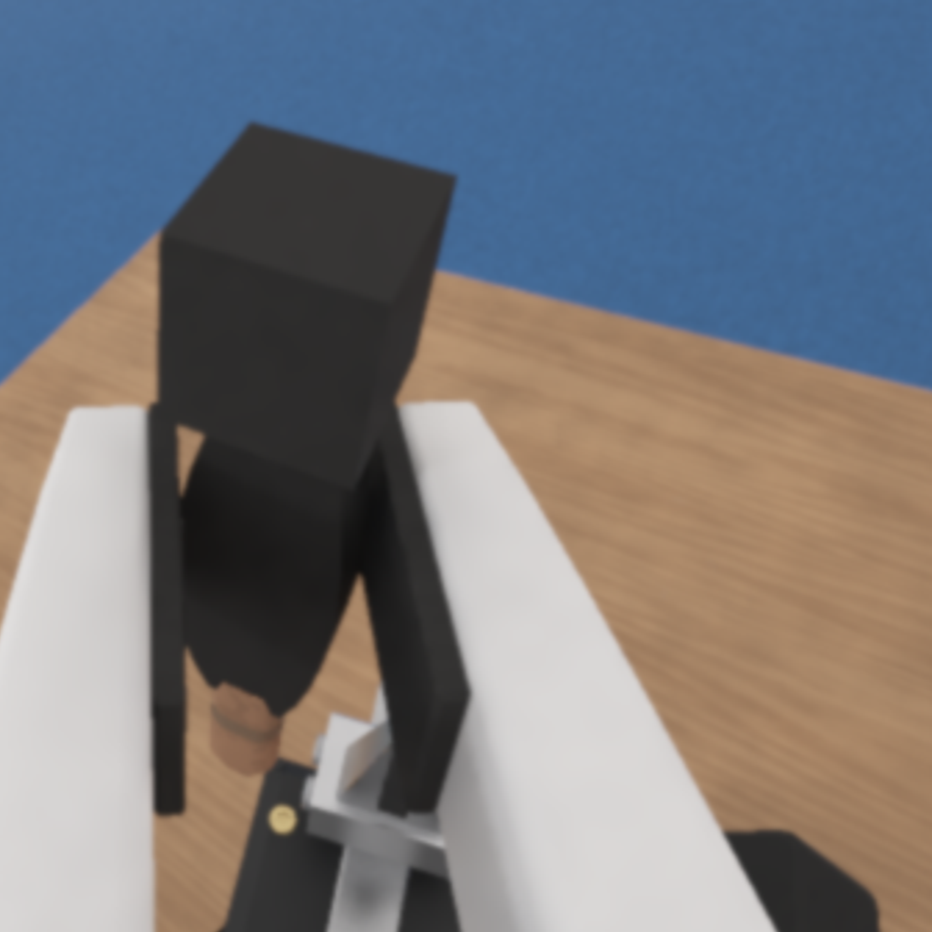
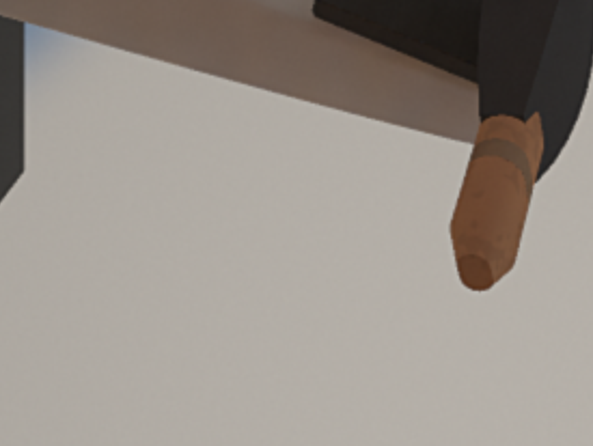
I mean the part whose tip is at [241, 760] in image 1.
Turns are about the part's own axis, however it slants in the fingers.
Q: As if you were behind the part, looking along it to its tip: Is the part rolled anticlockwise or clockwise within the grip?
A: clockwise
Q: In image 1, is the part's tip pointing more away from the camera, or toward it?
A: away
